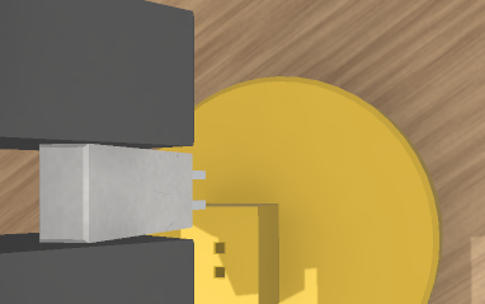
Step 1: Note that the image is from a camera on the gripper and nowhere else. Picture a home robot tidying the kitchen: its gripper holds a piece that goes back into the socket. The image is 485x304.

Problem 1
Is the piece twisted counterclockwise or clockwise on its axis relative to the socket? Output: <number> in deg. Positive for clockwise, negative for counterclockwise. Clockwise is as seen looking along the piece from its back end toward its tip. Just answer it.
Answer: 0
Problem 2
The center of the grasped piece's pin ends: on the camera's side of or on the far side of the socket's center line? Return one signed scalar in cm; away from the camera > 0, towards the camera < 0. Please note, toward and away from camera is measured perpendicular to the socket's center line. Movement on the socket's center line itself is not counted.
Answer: -0.65
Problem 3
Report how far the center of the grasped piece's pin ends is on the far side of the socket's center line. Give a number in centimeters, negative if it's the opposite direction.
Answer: -0.65
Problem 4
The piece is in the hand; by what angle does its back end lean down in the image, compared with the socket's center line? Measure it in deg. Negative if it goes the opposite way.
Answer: -1
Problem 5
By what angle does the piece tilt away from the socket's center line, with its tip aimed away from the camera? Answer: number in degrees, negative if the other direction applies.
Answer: 1
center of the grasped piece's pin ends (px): (201, 189)
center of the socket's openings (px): (219, 260)
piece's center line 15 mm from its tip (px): (137, 191)
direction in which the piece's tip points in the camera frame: [0.20, 0.00, 0.98]
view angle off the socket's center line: 25°
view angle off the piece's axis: 24°
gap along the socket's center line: 1.54 cm
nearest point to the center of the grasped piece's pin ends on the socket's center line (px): (168, 276)
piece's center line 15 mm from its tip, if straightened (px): (135, 194)
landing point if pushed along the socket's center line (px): (247, 186)
